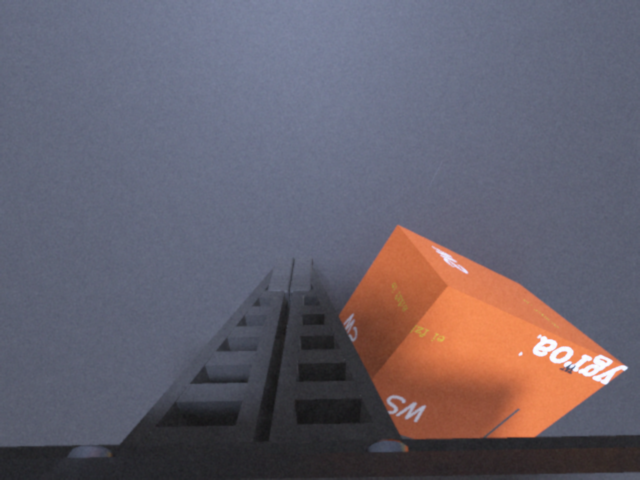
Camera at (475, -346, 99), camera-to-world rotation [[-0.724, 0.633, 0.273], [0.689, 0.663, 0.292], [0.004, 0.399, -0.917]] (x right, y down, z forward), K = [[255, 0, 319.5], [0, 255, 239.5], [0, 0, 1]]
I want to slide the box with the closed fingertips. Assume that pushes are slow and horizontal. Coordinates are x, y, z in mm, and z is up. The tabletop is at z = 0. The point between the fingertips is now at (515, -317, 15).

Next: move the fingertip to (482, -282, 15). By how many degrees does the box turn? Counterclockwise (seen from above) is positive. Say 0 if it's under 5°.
-25
